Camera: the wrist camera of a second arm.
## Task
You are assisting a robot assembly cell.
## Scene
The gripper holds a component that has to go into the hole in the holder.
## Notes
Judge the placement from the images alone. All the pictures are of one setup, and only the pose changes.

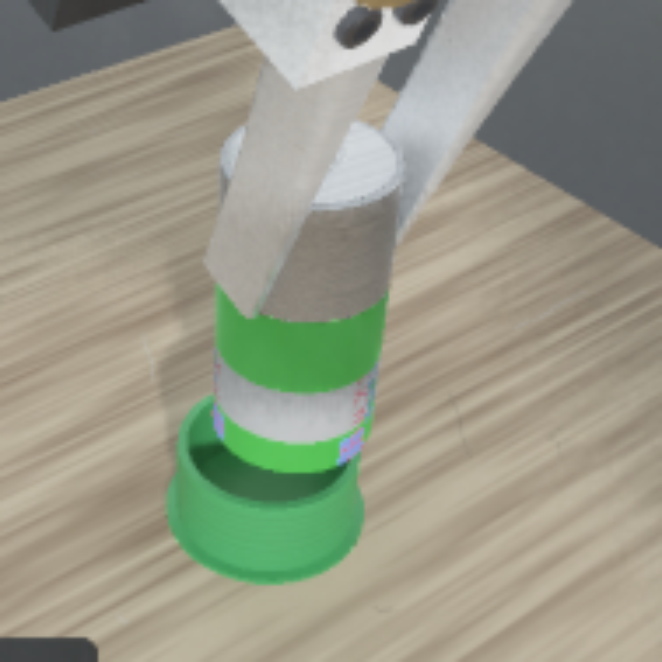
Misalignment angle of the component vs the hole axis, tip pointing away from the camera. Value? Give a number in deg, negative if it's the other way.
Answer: 0

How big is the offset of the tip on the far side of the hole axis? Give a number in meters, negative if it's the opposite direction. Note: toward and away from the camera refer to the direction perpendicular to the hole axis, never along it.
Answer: -0.0039

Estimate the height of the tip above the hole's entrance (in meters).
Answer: 0.0095

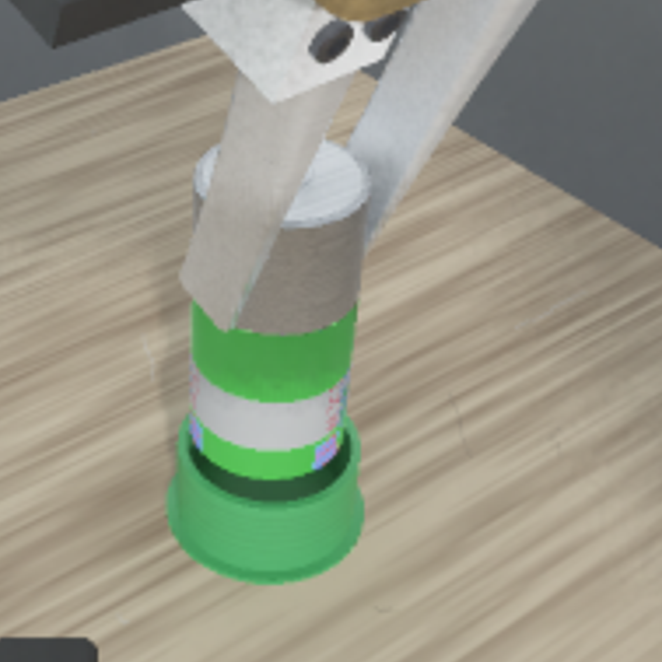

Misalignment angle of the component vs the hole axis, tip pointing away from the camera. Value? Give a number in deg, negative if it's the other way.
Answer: 0

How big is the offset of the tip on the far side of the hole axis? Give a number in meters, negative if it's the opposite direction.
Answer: +0.0003

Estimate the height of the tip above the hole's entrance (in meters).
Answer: 0.0035

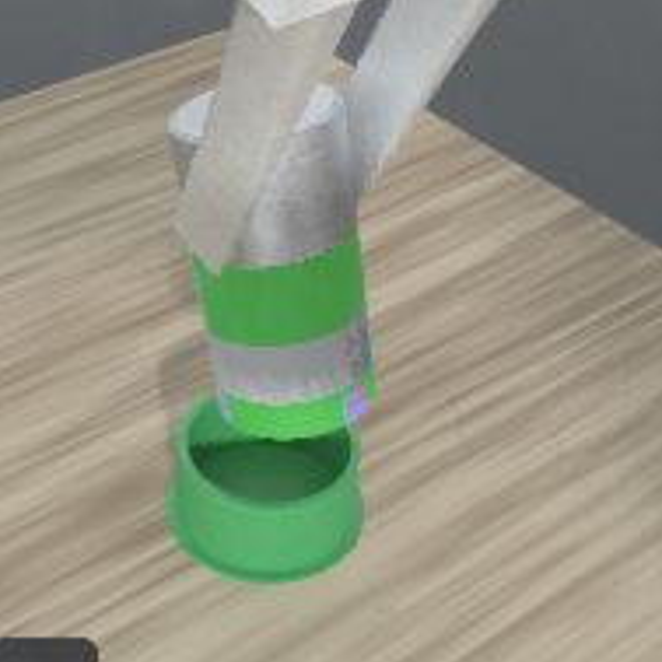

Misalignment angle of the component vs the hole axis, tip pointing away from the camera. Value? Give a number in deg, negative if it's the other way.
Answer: -9

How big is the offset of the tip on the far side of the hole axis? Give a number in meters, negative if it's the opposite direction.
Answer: -0.0015

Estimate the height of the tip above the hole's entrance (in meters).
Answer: 0.0125
